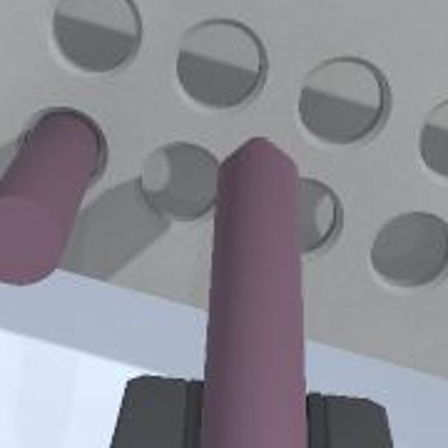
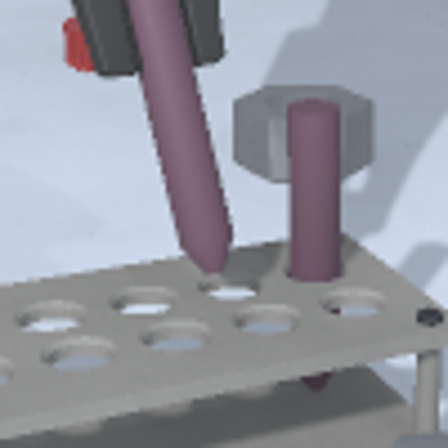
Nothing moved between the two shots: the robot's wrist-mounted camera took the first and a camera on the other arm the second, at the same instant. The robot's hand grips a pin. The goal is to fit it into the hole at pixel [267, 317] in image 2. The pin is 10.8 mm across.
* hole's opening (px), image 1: x=218, y=68
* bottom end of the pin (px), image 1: x=258, y=146
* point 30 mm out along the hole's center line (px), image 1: x=226, y=120
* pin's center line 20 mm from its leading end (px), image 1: x=256, y=251
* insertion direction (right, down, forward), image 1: [0.06, -0.39, 0.92]
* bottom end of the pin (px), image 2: x=214, y=273
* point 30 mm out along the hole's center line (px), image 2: x=264, y=172
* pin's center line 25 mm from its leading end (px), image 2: x=184, y=147
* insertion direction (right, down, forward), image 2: [-0.04, 0.90, 0.43]
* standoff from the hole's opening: 8.0 mm
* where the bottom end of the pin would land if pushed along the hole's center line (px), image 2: x=216, y=311
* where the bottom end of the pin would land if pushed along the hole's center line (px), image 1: x=254, y=131

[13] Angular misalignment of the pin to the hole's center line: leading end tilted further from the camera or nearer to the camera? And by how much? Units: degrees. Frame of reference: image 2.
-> 21 degrees nearer

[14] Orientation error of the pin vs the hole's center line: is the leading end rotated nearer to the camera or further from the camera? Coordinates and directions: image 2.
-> nearer

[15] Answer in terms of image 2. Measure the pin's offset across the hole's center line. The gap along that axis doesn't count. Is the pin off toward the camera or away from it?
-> away

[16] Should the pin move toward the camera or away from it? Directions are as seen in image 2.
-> toward
